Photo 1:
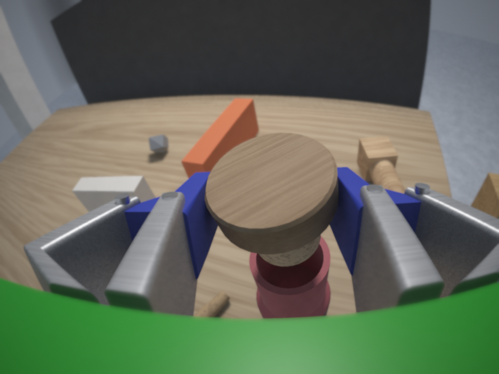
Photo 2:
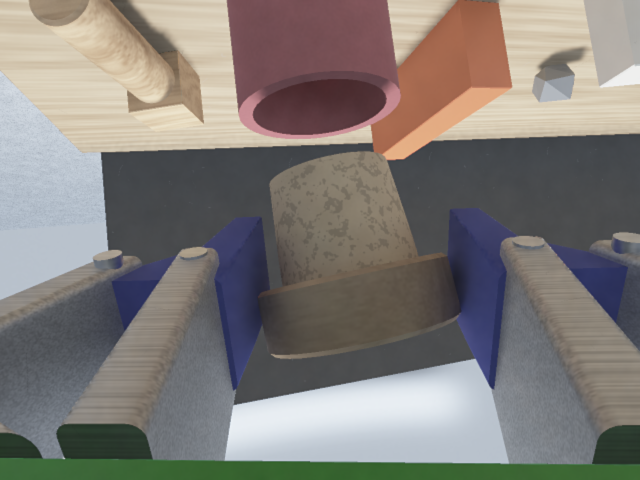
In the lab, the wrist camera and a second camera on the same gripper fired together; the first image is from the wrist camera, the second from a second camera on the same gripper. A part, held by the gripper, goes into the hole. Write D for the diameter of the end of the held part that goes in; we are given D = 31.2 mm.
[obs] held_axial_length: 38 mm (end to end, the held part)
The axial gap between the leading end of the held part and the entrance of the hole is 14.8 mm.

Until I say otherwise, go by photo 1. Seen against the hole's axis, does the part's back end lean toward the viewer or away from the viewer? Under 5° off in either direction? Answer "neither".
neither
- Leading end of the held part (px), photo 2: [327, 174]
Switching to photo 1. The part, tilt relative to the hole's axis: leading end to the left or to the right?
Right
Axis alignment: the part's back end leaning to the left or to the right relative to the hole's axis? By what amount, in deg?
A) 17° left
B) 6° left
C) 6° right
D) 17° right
B
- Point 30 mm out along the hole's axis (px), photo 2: [335, 237]
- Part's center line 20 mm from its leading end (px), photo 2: [346, 256]
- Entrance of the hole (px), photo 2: [319, 111]
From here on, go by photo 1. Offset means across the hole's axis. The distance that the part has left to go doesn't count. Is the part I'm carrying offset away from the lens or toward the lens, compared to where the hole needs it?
It's offset away from the lens.
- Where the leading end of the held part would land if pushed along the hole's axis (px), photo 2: [320, 114]
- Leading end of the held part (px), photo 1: [287, 236]
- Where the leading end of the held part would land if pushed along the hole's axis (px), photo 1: [289, 253]
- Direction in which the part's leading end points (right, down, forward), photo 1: [0.27, 0.66, 0.70]
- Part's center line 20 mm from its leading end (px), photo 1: [278, 207]
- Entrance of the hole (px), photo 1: [289, 257]
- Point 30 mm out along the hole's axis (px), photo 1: [285, 217]
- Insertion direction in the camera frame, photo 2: [-0.12, -0.99, 0.08]
